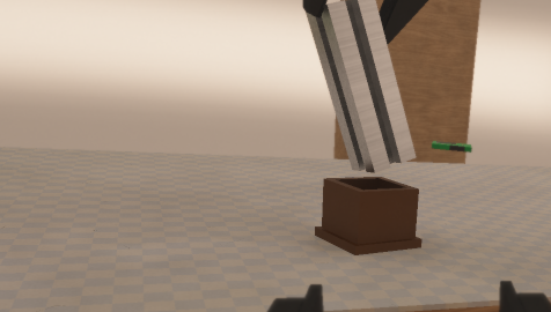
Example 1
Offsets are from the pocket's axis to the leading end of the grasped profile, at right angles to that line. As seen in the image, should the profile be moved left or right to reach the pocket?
Left

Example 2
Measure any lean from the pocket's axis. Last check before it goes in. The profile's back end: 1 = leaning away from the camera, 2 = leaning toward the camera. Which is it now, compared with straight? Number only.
2

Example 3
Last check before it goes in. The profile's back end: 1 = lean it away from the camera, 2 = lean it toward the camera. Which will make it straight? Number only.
1

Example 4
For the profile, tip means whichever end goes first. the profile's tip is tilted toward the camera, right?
no

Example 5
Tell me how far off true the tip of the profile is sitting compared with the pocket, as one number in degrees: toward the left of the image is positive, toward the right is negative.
-19°
